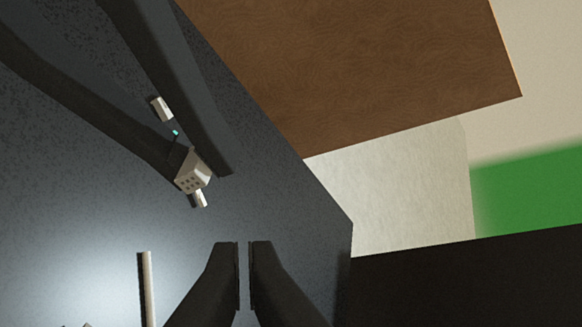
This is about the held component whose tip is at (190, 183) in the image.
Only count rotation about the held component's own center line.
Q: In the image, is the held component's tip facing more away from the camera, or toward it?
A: toward
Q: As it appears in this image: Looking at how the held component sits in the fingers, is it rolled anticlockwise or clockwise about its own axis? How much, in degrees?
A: anticlockwise, 8 degrees
